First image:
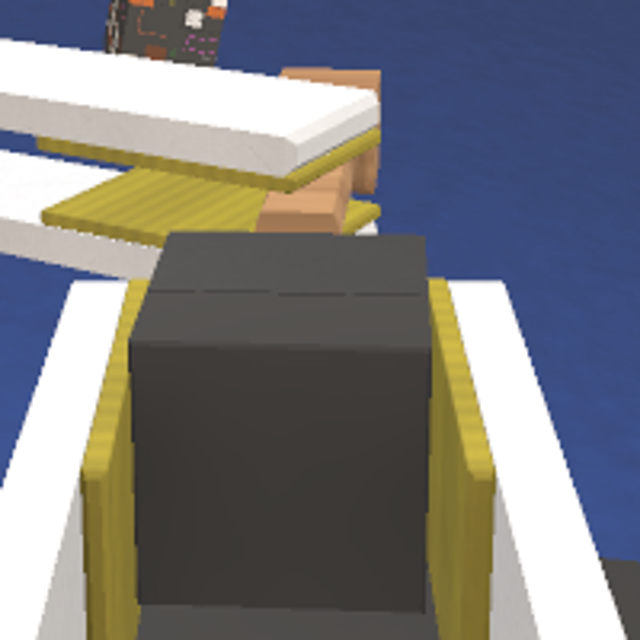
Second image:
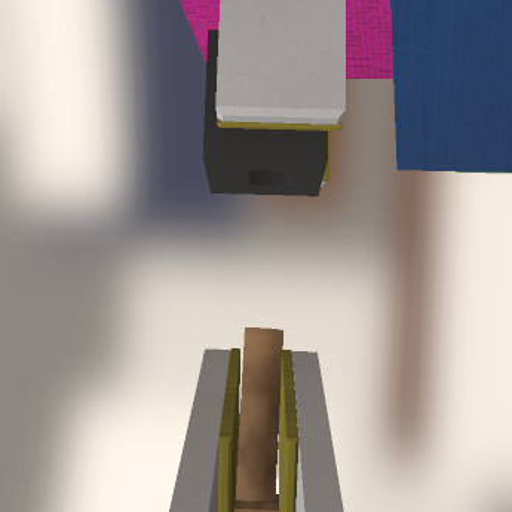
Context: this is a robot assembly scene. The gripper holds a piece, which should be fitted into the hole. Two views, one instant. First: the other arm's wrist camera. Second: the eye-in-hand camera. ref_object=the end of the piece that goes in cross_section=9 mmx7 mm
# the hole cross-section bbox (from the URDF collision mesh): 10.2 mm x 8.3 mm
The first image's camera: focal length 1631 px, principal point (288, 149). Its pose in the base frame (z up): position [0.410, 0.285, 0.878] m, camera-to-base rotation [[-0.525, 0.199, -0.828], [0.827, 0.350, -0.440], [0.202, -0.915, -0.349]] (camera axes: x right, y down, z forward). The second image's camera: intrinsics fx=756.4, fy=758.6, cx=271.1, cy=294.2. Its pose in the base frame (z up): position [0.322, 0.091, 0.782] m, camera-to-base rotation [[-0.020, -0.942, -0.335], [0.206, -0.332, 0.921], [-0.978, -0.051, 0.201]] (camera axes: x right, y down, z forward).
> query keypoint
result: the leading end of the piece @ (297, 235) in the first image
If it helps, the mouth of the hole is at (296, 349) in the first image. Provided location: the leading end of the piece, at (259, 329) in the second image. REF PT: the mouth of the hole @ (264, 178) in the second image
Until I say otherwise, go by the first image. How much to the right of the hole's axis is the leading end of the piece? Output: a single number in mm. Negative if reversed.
-1.4
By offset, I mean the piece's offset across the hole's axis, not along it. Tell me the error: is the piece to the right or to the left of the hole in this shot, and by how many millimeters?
To the left, 1.4 millimeters
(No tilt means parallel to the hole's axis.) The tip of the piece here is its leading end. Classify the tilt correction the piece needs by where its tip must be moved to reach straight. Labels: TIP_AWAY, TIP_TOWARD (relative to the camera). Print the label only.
TIP_TOWARD
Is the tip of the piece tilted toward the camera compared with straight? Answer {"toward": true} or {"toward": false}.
{"toward": false}
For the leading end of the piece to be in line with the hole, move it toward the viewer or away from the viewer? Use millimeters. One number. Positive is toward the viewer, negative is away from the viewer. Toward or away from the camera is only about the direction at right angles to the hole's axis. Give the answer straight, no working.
-0.1
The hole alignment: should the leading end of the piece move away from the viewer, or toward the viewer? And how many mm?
0.1 mm away
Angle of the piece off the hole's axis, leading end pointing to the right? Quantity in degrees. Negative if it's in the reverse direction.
-3
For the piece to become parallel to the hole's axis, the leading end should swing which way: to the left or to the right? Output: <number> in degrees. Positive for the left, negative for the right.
-3
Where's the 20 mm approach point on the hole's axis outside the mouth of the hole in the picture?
(306, 268)
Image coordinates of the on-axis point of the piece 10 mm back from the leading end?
(306, 202)
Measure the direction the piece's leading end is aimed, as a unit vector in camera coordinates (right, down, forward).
[-0.11, 0.31, -0.94]
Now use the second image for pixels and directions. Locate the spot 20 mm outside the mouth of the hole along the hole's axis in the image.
(262, 282)
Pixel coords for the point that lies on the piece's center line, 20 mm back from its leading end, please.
(253, 441)
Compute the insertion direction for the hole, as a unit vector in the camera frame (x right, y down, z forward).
[0.02, -0.99, 0.15]
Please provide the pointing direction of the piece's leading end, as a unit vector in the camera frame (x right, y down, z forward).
[0.05, -0.99, 0.10]
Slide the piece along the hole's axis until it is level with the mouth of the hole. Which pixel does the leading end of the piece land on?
(263, 176)
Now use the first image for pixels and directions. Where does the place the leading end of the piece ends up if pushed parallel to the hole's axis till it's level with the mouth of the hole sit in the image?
(280, 346)
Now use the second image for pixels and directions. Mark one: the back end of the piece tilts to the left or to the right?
left
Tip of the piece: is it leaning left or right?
Right.
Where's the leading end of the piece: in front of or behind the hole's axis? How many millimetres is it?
1.4 mm in front
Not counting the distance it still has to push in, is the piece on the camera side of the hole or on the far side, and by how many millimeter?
On the camera side, 1.4 mm.
